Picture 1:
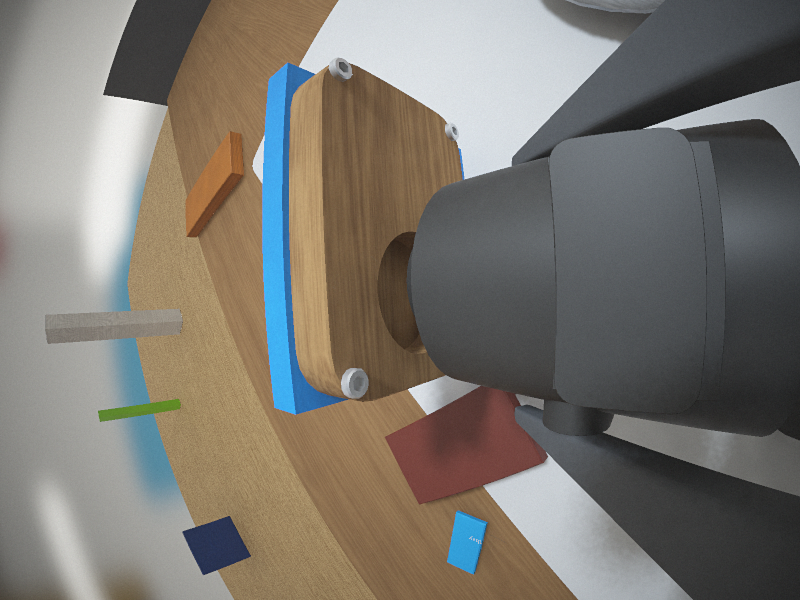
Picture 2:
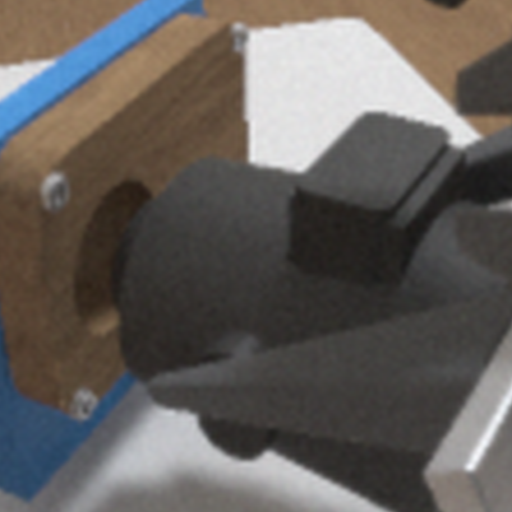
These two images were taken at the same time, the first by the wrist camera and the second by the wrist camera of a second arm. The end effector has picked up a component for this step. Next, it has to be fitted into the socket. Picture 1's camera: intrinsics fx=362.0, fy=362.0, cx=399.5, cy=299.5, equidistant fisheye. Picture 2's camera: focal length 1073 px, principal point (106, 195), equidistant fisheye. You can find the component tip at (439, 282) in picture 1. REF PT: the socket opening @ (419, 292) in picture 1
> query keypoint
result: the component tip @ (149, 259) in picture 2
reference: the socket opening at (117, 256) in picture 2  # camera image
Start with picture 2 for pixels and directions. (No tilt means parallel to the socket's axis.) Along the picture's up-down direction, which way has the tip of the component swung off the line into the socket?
Upward

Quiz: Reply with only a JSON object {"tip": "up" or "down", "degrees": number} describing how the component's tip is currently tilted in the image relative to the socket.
{"tip": "up", "degrees": 2.6}

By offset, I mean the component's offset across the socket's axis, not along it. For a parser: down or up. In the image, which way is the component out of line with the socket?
up

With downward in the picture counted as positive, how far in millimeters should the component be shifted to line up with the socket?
+1.3 mm

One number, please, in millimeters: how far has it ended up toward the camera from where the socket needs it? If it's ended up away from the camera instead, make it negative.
-1.6 mm

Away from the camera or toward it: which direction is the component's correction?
Toward the camera.

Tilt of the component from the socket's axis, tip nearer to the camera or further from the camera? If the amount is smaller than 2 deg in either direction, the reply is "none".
further

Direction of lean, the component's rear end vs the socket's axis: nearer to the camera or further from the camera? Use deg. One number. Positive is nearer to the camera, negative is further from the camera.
3.1
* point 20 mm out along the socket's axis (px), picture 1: (488, 285)
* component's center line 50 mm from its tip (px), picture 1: (648, 278)
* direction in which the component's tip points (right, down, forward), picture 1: [-0.77, 0.00, 0.64]
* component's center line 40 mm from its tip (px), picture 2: (326, 320)
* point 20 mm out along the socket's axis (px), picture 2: (204, 282)
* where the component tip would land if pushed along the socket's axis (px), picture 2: (123, 251)
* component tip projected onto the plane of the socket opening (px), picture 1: (419, 284)
